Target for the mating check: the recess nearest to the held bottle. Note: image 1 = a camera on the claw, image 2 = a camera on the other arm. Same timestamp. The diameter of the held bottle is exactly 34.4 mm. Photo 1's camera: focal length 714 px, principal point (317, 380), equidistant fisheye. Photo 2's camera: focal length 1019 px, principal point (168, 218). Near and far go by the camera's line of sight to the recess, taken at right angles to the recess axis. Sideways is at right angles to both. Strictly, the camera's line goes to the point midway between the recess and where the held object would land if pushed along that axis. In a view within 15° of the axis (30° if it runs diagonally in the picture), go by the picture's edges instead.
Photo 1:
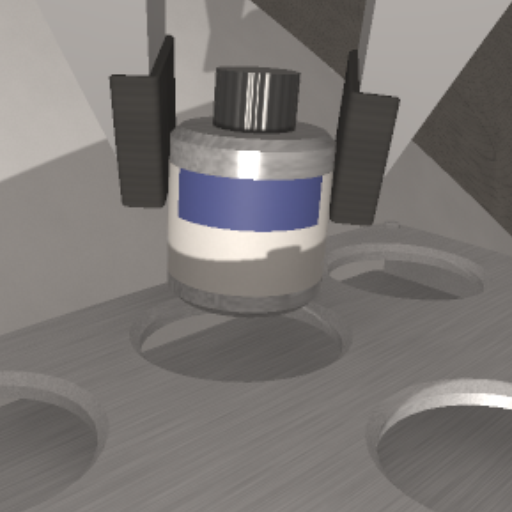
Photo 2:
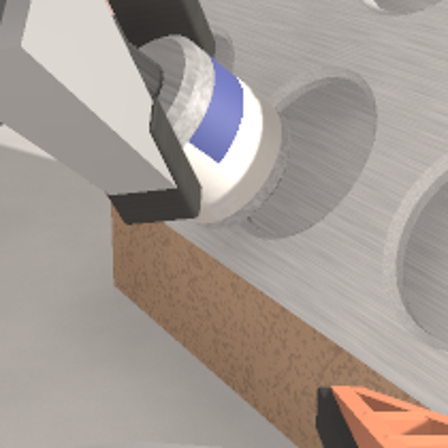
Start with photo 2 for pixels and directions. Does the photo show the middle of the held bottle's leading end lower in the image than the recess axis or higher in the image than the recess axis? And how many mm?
11.6 mm lower

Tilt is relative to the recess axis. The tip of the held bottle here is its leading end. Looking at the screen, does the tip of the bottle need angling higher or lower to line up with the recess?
Higher

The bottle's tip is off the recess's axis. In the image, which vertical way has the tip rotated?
Down

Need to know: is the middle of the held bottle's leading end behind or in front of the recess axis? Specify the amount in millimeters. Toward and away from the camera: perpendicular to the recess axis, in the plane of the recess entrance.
10.3 mm behind

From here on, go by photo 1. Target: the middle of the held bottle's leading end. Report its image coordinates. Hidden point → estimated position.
(243, 289)

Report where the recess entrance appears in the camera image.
(241, 329)

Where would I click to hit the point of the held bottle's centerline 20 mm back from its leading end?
(248, 203)

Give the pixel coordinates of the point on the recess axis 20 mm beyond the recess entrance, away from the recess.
(243, 236)

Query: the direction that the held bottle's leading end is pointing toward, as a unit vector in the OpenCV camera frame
[-0.09, 0.87, 0.48]

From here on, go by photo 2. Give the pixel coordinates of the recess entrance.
(297, 150)

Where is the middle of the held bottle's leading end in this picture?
(241, 170)

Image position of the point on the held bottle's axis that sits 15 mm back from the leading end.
(200, 141)

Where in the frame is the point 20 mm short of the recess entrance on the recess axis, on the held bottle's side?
(242, 112)

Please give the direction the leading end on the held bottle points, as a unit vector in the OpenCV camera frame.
[0.69, 0.44, 0.58]

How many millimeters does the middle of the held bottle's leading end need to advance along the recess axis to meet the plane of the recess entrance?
3.0 mm

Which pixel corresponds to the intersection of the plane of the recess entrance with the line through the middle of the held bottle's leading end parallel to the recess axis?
(249, 175)

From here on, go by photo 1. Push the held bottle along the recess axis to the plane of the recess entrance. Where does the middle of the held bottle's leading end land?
(243, 302)
